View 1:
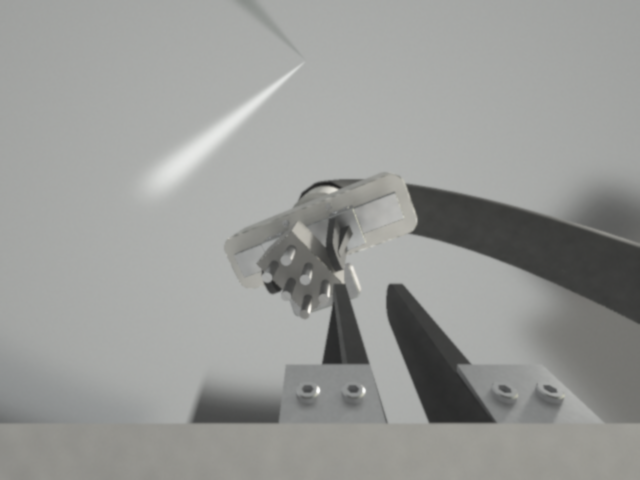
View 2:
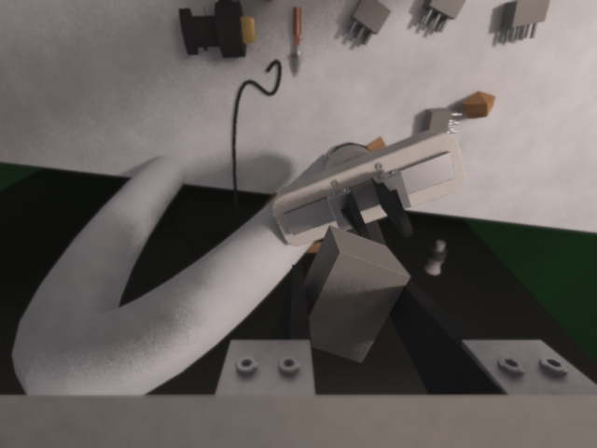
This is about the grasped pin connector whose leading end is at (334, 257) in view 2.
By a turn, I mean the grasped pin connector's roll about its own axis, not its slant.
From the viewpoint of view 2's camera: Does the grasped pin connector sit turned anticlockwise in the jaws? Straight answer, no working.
no
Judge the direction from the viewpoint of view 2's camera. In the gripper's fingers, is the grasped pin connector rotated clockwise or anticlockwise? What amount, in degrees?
clockwise, 21 deg
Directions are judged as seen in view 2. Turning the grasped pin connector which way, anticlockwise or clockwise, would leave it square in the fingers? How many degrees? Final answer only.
anticlockwise, 21 deg
